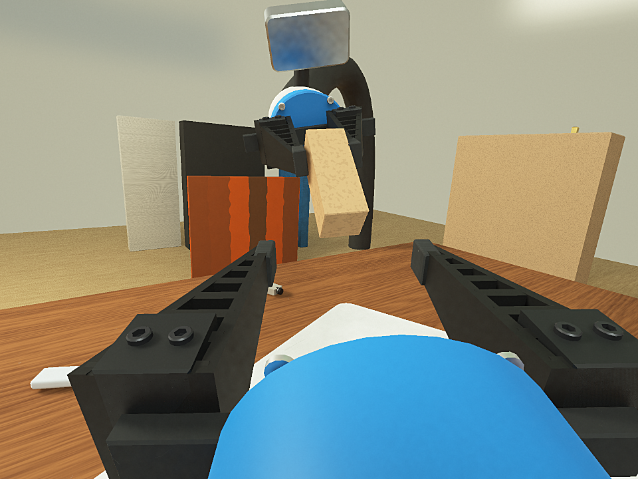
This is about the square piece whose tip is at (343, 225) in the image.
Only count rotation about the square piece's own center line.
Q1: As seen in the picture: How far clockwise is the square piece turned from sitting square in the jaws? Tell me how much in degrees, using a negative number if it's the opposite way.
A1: 7
